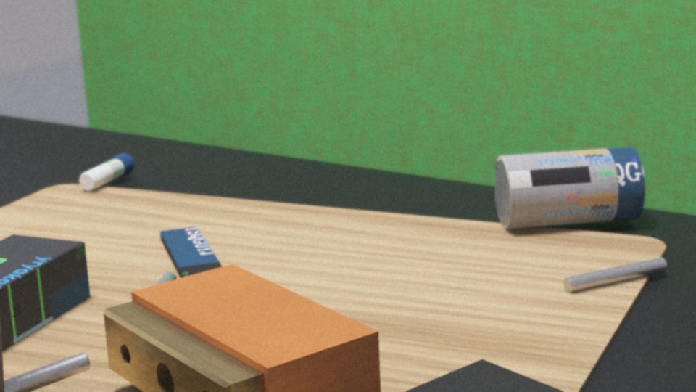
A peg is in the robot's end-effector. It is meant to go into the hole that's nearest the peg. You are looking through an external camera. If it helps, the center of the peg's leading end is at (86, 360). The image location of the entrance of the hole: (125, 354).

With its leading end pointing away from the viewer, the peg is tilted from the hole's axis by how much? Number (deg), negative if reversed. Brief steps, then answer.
If it were straight, the peg would be seen about 69° from end-on
It's seen about 70° from end-on
Its back end leans 70 - 69 = 1° away from the viewer, so its leading end points toward the viewer
So: -1

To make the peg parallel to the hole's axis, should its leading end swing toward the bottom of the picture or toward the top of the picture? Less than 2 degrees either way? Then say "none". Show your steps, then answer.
Leading end at (86, 360)
20 mm back along its center line: (28, 382)
If it were straight, that would be at (28, 378)
The difference has a component of 3.7 px toward the bottom of the picture
At about 3.19 px/mm, that's 3.7 / 3.19 = 1.2 mm
Its back end leans asin(1.2 / 20) = 3° that way, so its leading end points toward the top of the picture
So: down

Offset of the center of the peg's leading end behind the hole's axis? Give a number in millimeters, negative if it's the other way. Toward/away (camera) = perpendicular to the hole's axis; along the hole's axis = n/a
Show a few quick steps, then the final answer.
Leading end at (86, 360), hole at (125, 354)
Gap along the axis ≈ 10.0 mm
Pushed straight in, it lands at (114, 352)
Its miss has a component of 10.1 px away from the viewer
Scale that way ≈ 1.22 px/mm
Offset = 10.1 / 1.22 = 8.3 mm
So: 8.3

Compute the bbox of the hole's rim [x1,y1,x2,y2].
[120, 344, 130, 364]

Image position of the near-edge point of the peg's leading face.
(89, 359)

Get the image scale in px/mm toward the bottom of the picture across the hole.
3.1

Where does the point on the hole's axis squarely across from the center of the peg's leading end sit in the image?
(97, 362)
